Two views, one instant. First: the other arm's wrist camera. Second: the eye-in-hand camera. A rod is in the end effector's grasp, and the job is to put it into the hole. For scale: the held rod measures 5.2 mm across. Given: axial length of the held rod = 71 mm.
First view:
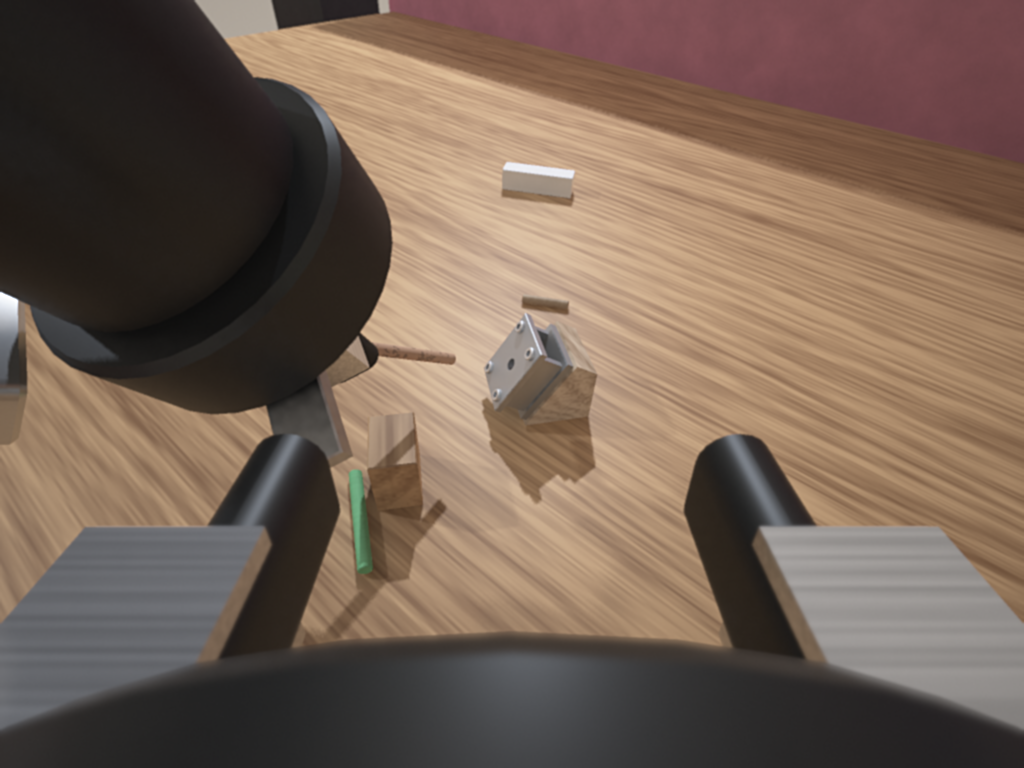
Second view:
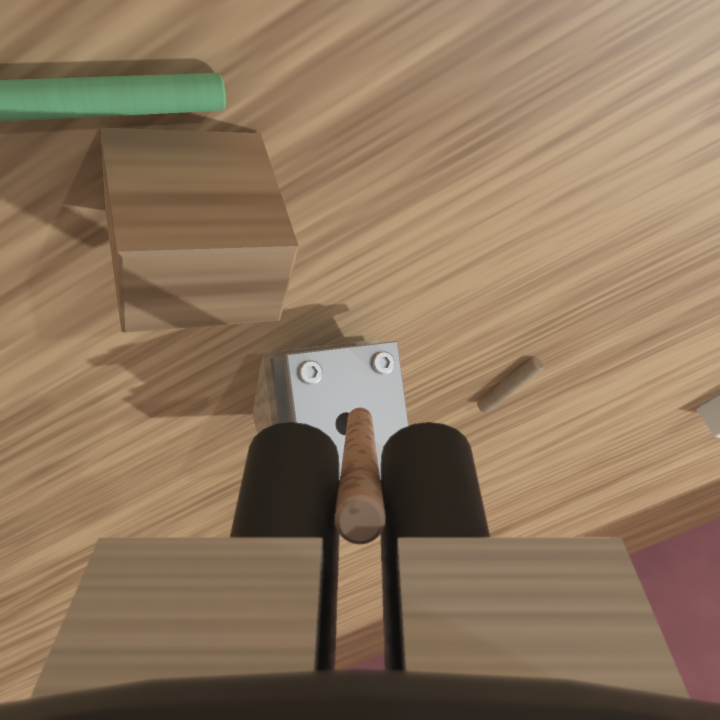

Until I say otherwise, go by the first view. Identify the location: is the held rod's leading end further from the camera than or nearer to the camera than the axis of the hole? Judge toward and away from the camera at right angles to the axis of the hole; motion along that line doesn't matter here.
nearer
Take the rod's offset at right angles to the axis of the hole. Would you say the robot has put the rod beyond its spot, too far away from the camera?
No
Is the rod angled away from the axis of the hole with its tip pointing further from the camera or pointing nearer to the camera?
further
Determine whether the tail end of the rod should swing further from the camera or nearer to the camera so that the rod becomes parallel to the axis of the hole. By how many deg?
19.3° further
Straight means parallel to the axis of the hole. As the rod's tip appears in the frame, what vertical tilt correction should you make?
Tip tilted down
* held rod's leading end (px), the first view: (452, 359)
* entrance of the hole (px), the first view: (510, 364)
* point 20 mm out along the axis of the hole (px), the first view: (476, 351)
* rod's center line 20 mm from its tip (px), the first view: (417, 354)
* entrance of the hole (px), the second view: (346, 423)
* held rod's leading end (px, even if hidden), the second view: (360, 419)
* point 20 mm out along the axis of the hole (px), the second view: (373, 426)
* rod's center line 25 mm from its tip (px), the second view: (360, 440)
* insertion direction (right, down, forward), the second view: [-0.34, 0.06, 0.94]
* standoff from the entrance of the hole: 32 mm
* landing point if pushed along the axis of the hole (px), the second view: (318, 416)
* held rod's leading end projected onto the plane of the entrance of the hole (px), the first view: (510, 378)
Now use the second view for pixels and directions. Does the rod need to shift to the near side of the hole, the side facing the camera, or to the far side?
far
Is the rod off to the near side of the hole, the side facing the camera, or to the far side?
near
